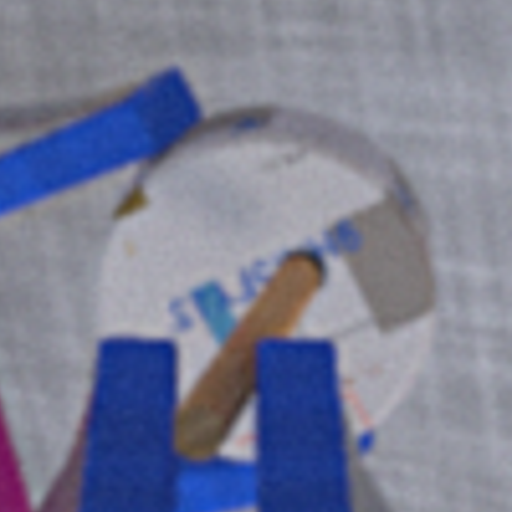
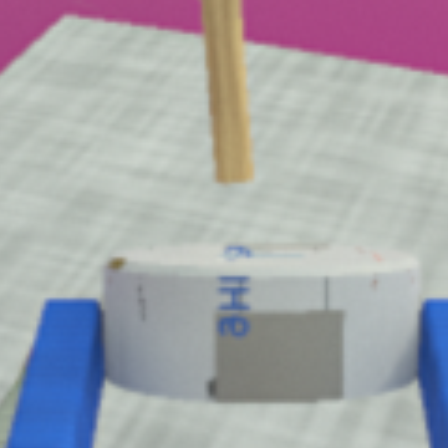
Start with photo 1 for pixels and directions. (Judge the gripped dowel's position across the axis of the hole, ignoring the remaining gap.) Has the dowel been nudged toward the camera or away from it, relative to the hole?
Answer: Toward it
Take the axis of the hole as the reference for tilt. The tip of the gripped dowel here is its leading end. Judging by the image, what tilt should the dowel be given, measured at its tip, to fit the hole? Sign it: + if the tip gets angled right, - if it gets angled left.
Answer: -9°
